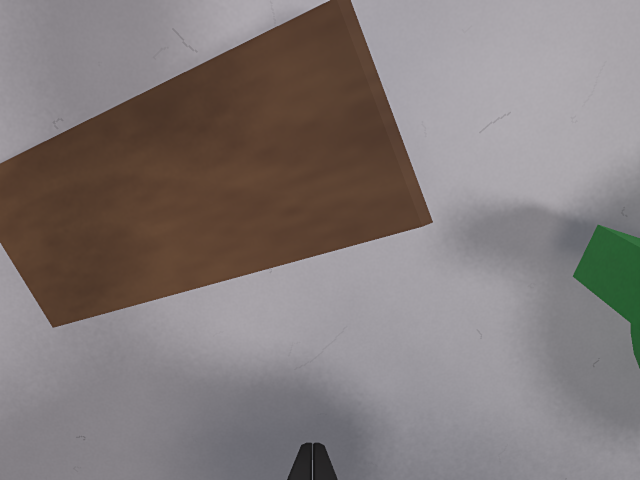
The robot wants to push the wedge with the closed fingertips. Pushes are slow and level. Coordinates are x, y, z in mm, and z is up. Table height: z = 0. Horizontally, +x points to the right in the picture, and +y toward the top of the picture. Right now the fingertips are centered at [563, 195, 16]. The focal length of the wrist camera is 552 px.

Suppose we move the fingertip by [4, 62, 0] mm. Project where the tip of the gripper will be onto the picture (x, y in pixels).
[329, 196]

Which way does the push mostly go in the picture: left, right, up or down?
up

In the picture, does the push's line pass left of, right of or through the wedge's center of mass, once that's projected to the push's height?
Right of it

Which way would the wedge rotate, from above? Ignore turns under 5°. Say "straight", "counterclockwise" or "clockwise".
counterclockwise

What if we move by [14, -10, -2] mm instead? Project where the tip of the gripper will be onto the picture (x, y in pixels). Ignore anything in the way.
[370, 476]

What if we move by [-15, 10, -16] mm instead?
[255, 377]
